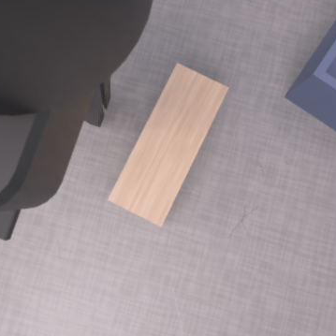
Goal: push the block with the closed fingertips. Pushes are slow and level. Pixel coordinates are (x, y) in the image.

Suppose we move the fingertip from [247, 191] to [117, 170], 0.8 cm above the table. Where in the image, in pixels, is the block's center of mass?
[168, 145]

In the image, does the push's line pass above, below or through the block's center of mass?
Below it

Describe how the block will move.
It slides, and turns clockwise by about 45° (seen from above).
